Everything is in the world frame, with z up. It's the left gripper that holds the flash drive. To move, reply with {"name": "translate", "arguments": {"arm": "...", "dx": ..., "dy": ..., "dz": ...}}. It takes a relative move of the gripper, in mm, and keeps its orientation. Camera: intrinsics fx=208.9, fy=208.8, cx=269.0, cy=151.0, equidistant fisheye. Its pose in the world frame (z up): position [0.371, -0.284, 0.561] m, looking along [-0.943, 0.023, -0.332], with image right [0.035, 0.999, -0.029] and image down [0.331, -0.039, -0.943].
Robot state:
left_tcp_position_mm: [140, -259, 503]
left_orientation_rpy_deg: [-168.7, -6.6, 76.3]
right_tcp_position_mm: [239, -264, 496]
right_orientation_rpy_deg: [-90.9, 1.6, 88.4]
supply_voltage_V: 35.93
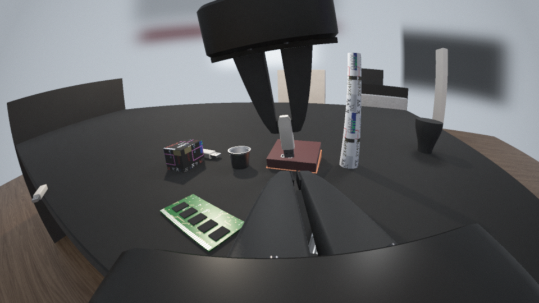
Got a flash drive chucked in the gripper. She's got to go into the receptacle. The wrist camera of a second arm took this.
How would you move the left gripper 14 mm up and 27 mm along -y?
{"name": "translate", "arguments": {"arm": "left", "dx": 0, "dy": -27, "dz": 14}}
